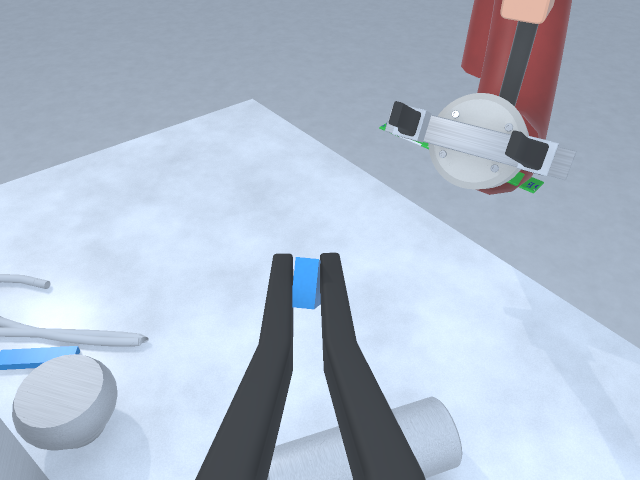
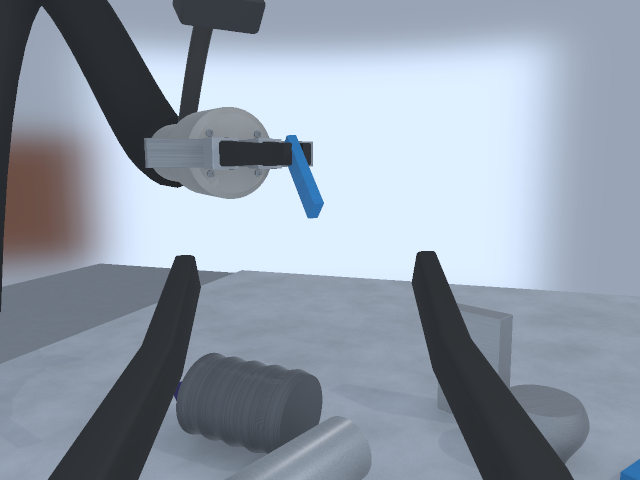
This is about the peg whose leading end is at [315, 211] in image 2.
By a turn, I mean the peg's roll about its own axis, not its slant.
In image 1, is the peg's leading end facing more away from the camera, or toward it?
away
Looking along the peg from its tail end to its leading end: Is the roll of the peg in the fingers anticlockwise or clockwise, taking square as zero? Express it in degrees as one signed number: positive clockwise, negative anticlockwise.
7
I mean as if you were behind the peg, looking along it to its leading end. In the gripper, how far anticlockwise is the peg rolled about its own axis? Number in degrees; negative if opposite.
-7
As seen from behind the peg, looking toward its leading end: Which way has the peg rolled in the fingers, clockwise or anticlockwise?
clockwise
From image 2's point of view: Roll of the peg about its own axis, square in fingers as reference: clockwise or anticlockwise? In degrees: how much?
anticlockwise, 7 degrees
